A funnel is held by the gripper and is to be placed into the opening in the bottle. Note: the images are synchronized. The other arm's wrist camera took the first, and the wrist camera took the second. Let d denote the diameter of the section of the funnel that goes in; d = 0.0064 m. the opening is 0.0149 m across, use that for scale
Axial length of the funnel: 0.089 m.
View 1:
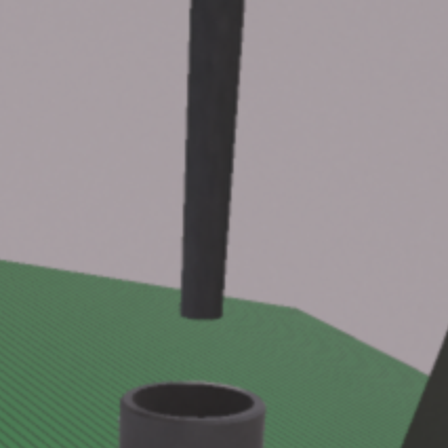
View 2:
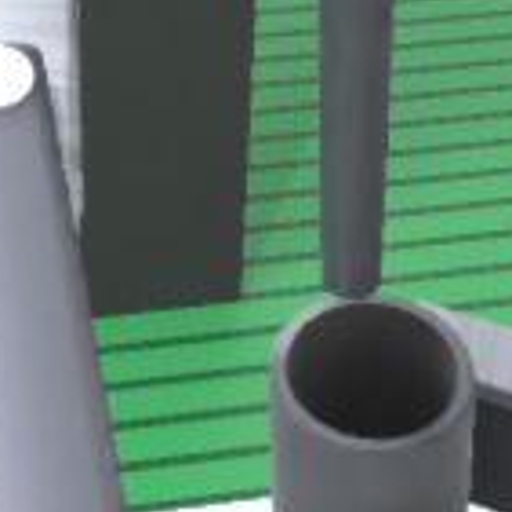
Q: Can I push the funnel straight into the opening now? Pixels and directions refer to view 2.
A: Yes. It's lined up and straight, so slide it straight in.
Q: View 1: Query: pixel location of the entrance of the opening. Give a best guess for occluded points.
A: (192, 399)
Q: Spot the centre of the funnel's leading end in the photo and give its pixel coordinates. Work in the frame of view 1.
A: (201, 315)
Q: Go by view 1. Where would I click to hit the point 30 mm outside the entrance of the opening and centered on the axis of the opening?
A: (205, 148)
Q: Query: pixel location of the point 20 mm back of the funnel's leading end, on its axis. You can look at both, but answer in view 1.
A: (210, 146)
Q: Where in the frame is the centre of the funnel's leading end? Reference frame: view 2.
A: (351, 277)
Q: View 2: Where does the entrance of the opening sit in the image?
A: (371, 369)
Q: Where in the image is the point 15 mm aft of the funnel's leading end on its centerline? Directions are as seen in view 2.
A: (353, 149)
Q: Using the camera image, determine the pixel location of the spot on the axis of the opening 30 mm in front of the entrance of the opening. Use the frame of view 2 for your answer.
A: (377, 115)
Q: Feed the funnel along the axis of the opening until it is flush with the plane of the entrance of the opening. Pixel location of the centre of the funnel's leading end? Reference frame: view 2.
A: (349, 357)
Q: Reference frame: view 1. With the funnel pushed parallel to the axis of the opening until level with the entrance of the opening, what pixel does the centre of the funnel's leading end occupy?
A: (197, 395)
